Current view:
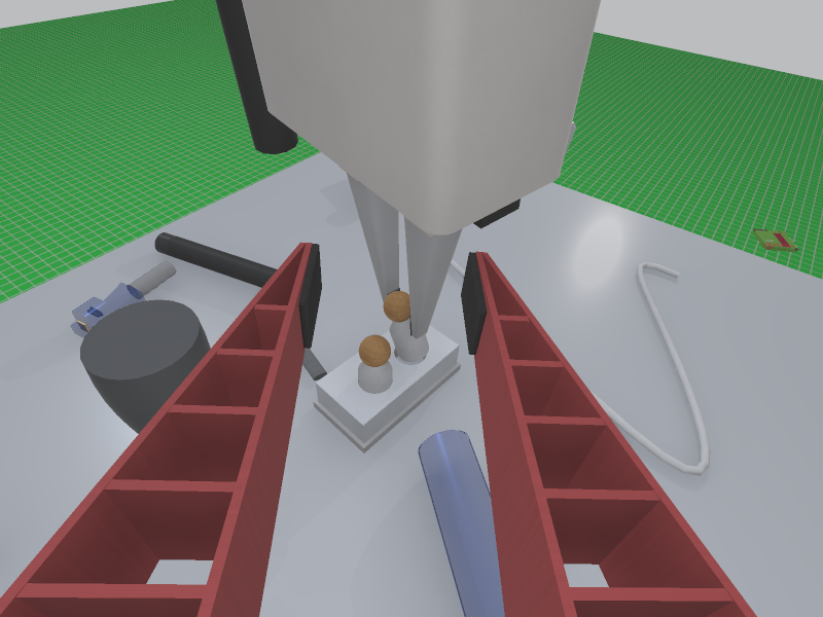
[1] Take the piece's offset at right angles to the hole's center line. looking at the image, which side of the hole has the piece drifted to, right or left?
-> right
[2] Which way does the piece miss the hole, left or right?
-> right
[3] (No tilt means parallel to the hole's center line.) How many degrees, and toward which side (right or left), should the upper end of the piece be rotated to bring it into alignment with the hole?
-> 16° to the right
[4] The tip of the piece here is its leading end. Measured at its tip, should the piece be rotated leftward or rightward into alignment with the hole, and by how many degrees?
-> Leftward, 16°
